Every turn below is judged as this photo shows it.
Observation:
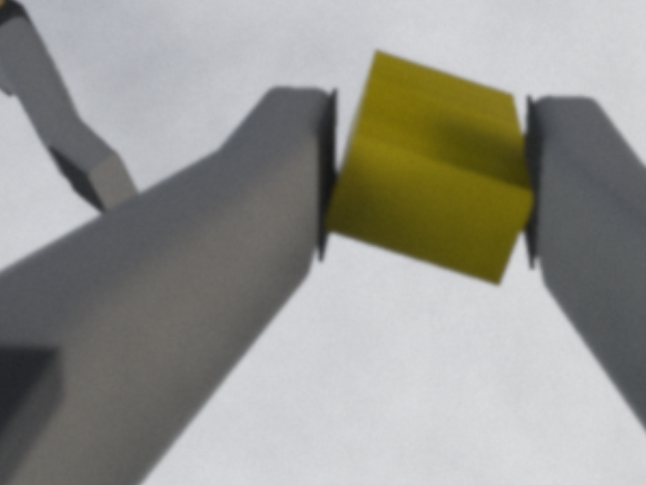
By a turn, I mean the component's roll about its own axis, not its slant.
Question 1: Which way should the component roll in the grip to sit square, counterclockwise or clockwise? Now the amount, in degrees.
17° counterclockwise
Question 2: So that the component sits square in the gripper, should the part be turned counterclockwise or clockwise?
Counterclockwise
